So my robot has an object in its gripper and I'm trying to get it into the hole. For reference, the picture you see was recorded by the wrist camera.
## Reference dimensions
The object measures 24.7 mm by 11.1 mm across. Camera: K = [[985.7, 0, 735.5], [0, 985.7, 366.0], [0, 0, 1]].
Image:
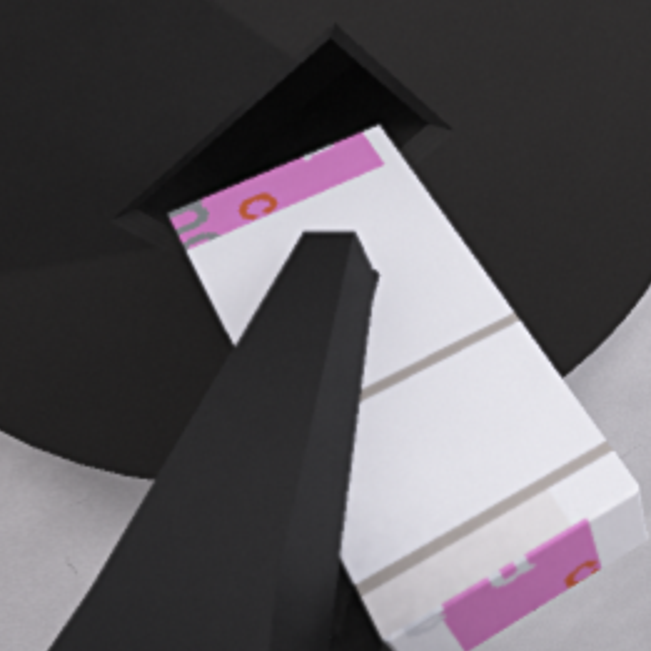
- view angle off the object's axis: 41°
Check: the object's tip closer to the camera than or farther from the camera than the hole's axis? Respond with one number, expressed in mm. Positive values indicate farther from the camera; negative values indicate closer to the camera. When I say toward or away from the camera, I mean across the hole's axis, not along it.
1
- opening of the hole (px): [292, 174]
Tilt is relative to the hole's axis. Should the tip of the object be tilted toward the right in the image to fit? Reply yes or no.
yes
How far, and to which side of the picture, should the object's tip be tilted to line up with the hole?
7° to the right
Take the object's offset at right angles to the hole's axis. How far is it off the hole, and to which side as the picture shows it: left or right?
1 mm to the left
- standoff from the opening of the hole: 3 mm
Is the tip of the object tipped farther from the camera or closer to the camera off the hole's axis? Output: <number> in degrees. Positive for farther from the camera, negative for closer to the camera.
-3
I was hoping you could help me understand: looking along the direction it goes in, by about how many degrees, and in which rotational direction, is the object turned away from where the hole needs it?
25° clockwise
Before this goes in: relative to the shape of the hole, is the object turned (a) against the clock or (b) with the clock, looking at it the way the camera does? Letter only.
b
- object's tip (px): [294, 200]
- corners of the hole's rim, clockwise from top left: [138, 219], [334, 46], [433, 132], [256, 284]
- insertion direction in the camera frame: [-0.48, -0.69, 0.55]
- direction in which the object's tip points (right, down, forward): [-0.57, -0.67, 0.47]
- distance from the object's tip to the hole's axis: 1 mm
